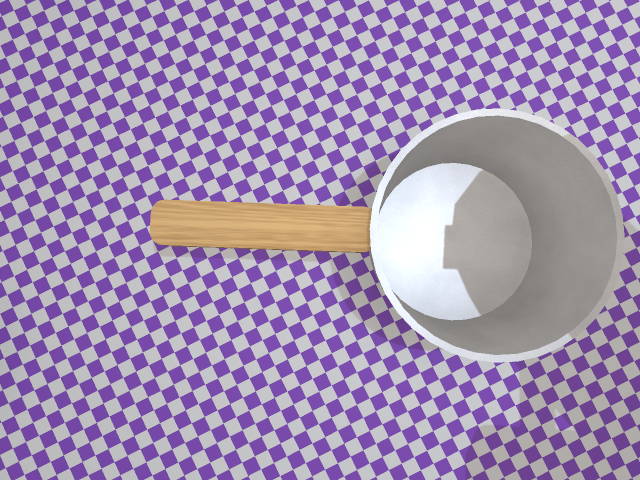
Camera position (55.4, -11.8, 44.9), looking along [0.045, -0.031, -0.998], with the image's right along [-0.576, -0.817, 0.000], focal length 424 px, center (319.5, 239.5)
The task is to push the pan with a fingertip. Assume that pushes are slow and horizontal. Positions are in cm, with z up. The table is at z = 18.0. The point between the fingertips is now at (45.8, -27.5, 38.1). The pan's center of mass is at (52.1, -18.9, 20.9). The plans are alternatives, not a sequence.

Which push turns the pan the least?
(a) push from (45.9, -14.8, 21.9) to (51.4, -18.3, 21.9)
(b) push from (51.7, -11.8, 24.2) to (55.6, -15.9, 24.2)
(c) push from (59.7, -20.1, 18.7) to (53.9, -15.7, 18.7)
(a)
